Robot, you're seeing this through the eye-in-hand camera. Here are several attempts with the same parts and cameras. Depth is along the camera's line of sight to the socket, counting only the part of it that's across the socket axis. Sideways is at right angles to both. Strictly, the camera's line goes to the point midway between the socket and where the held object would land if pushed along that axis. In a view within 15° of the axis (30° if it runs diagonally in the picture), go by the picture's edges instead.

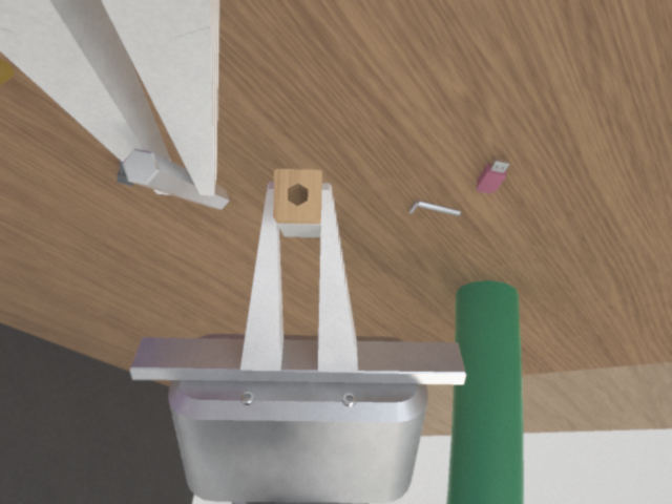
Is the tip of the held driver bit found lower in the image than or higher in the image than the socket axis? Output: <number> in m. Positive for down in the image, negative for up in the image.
0.0041

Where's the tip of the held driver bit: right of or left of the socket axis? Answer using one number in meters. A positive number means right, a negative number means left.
-0.0177

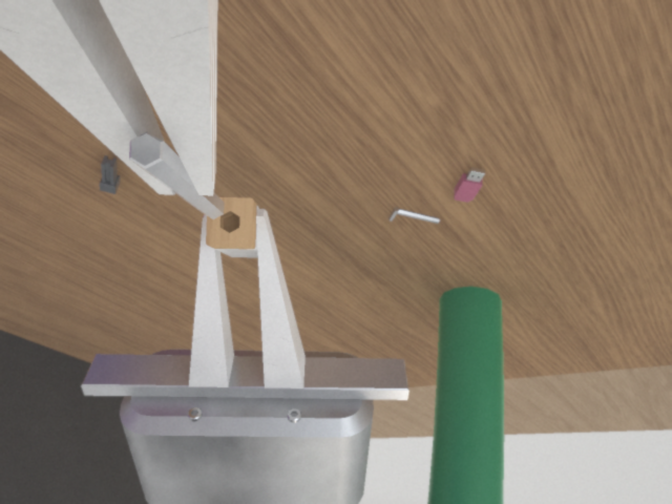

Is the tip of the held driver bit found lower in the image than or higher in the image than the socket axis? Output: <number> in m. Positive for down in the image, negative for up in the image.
0.0000

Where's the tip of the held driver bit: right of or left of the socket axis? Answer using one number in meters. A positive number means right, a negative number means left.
0.0000

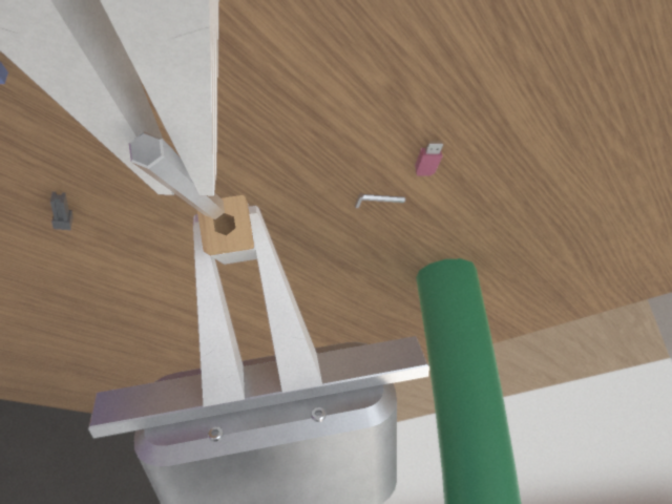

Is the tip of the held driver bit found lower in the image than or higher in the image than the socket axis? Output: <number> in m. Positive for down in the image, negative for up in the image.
-0.0016

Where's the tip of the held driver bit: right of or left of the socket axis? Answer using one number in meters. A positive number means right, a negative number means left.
-0.0008

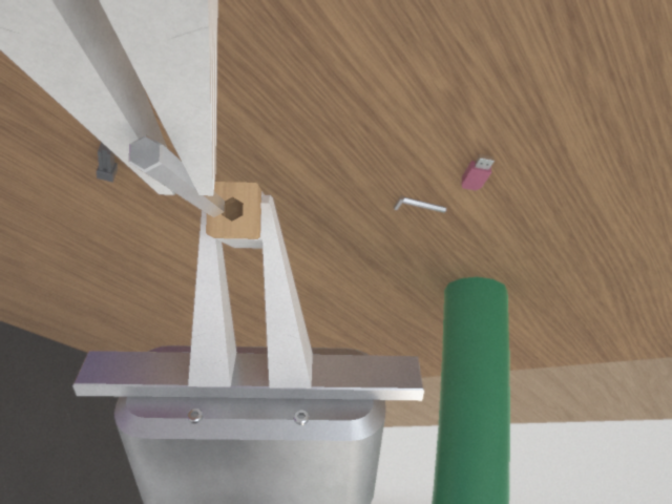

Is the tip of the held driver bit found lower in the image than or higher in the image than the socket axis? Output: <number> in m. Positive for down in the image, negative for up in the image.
0.0006

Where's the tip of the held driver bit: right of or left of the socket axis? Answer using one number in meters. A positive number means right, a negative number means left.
-0.0027

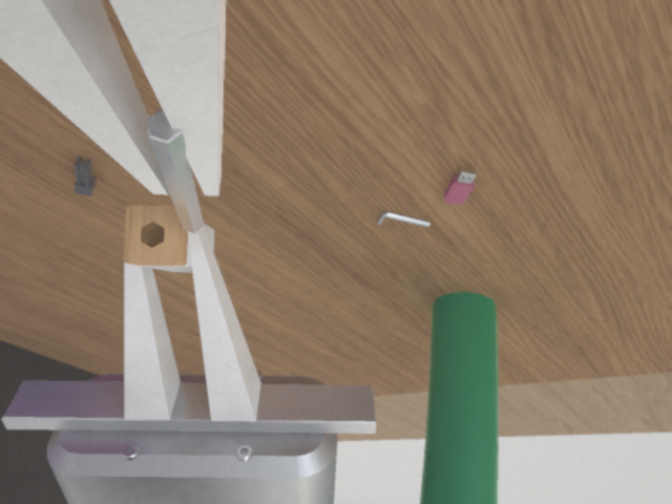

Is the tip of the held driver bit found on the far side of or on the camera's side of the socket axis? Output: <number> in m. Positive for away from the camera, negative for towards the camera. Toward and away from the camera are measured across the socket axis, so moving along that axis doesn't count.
-0.0071

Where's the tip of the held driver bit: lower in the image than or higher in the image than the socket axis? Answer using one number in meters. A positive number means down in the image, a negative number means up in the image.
-0.0064

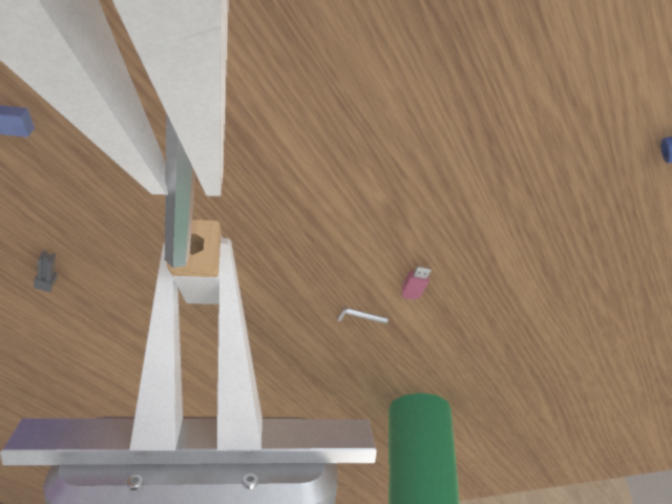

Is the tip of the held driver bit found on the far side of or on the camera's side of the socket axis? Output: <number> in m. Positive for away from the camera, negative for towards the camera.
-0.0089

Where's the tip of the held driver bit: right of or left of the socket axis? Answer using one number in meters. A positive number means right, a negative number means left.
-0.0048

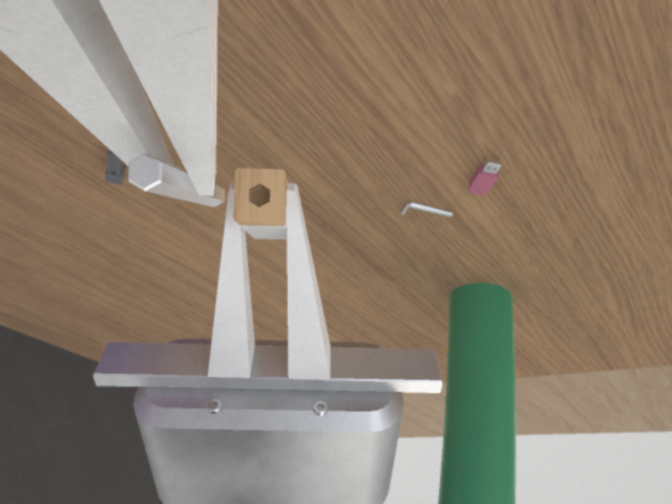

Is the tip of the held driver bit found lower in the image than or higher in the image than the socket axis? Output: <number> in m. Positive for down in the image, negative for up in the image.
0.0020

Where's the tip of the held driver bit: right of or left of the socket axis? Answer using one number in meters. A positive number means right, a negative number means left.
-0.0092
